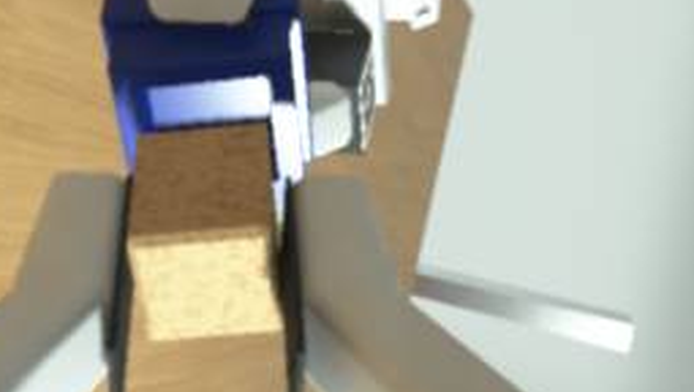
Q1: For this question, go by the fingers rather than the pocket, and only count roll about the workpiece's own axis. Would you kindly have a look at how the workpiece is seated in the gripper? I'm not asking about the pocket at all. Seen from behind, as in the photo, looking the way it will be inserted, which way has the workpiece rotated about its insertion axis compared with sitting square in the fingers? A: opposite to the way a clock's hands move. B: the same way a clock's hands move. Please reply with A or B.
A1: A

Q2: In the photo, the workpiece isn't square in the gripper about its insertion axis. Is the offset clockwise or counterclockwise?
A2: Counterclockwise

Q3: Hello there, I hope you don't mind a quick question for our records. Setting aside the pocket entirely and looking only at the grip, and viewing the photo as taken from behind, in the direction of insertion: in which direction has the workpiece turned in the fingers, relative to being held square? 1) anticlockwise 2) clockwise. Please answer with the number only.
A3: 1
